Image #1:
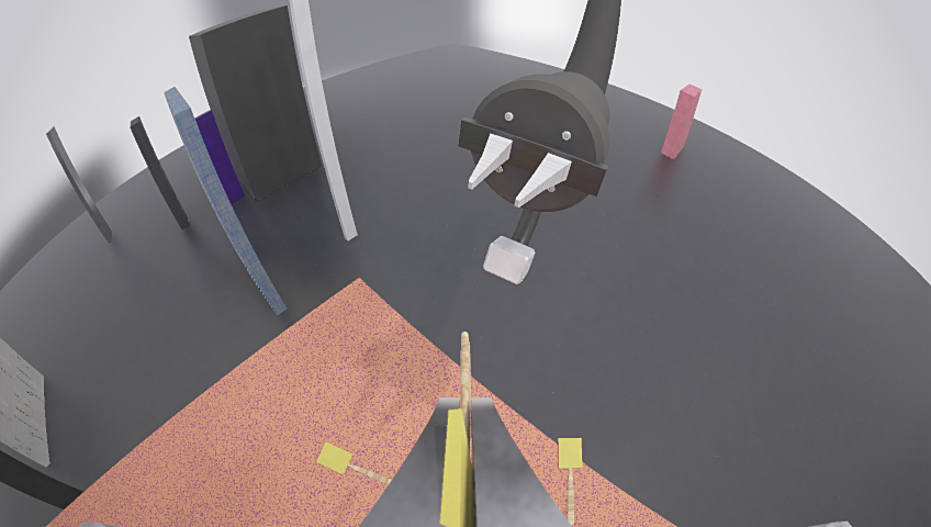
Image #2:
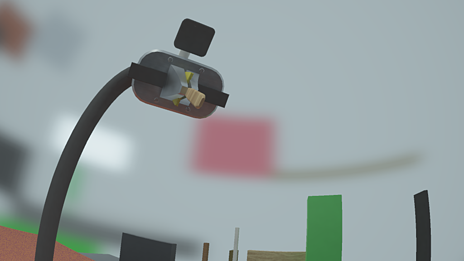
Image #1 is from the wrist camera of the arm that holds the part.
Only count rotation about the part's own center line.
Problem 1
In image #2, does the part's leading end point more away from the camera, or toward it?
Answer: Toward
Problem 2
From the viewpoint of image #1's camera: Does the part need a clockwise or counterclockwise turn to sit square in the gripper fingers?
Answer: Clockwise
